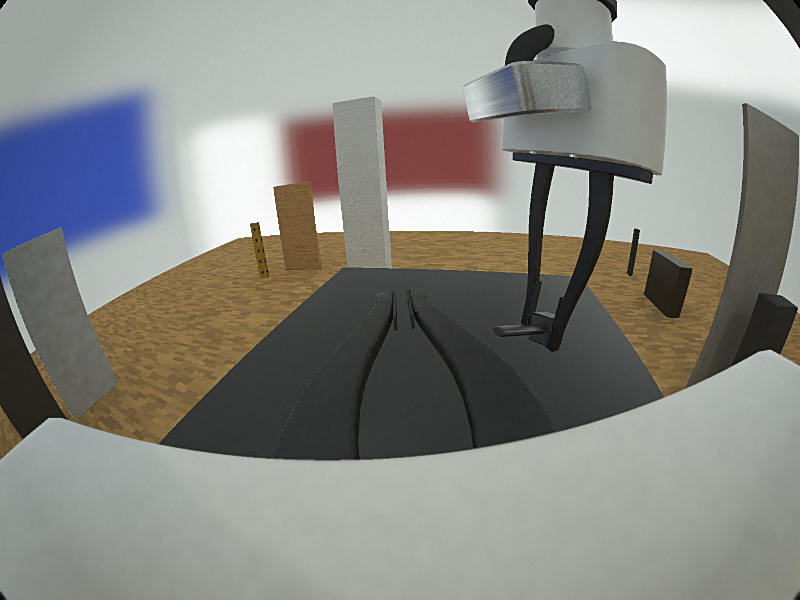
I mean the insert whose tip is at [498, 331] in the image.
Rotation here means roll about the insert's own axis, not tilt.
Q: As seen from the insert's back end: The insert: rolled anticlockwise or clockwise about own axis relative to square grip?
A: Clockwise
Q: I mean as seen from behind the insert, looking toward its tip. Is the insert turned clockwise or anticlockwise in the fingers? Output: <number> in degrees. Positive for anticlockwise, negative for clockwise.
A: -16
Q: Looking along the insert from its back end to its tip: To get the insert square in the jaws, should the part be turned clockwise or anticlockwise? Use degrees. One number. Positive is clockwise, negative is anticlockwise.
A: -16
